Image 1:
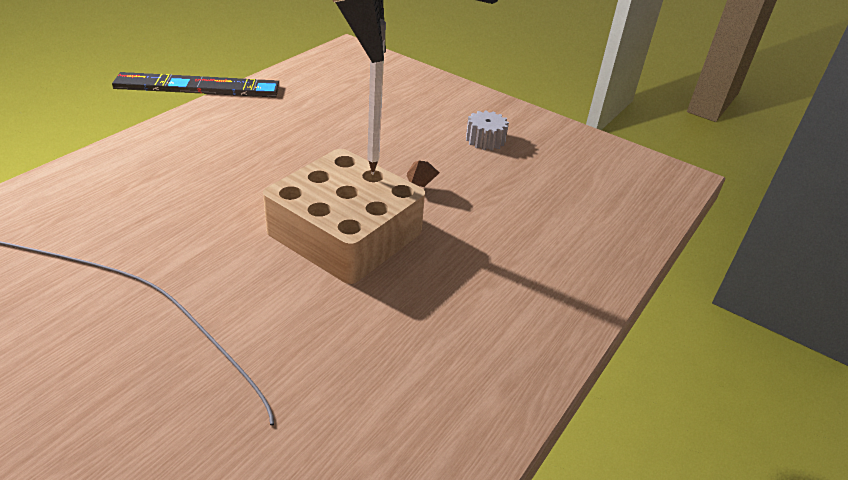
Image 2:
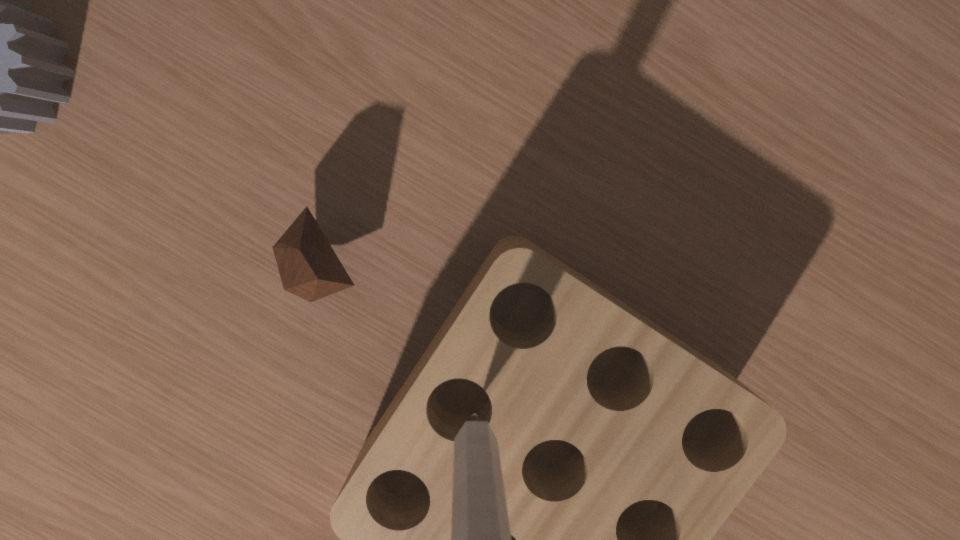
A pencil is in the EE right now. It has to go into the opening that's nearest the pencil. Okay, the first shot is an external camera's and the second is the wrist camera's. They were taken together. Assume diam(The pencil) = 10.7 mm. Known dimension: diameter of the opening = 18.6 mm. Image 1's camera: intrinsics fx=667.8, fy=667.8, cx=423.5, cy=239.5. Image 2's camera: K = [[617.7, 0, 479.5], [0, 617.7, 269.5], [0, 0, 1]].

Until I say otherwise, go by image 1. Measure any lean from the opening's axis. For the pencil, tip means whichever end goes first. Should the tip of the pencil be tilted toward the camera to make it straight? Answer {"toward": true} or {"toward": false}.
{"toward": true}
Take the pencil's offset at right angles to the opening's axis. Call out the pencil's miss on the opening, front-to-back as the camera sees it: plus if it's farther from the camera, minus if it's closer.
-4 mm
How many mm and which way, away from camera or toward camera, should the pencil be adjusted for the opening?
4 mm away from the camera.
